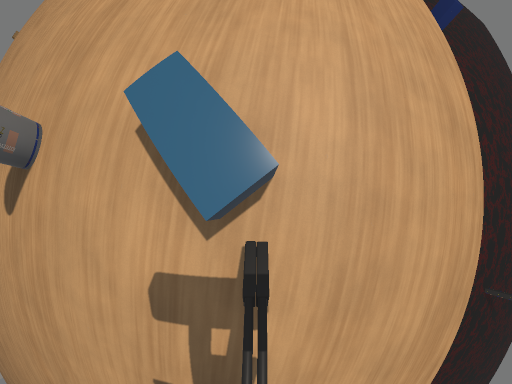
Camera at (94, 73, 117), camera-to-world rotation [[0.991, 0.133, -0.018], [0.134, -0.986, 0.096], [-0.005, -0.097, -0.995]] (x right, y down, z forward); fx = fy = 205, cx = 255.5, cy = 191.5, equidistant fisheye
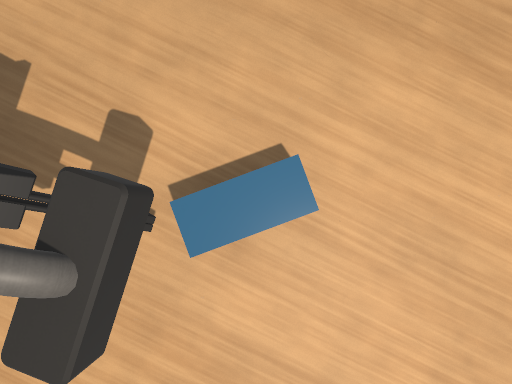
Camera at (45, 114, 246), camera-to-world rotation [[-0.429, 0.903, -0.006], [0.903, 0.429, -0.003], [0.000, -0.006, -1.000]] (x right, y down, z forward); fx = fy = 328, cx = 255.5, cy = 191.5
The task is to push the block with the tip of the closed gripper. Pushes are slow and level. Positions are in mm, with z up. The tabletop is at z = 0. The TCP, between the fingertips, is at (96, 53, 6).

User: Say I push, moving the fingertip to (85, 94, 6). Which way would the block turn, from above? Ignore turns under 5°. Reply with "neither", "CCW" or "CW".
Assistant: CCW
